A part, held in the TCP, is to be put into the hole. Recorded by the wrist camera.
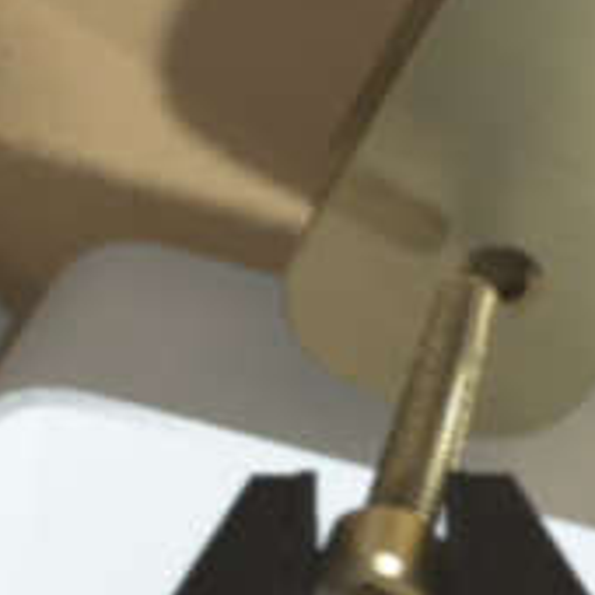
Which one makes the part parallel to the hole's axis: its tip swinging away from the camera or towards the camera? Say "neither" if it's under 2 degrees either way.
Away

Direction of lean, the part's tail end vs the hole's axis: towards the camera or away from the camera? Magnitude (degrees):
Away, 4 degrees

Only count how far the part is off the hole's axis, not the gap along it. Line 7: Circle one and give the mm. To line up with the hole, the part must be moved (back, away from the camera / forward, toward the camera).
Back, away from the camera, 2.0 mm

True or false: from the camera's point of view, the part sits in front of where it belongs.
True

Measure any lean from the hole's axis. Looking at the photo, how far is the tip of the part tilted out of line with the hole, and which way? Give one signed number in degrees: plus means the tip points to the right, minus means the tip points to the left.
8°
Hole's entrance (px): (499, 282)
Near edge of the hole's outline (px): (501, 253)
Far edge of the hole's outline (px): (497, 309)
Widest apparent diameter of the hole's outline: 67 px
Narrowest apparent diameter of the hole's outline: 56 px
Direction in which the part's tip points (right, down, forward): [0.25, -0.47, 0.85]
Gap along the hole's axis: 6.2 mm
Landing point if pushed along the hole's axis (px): (470, 262)
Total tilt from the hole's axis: 9 degrees
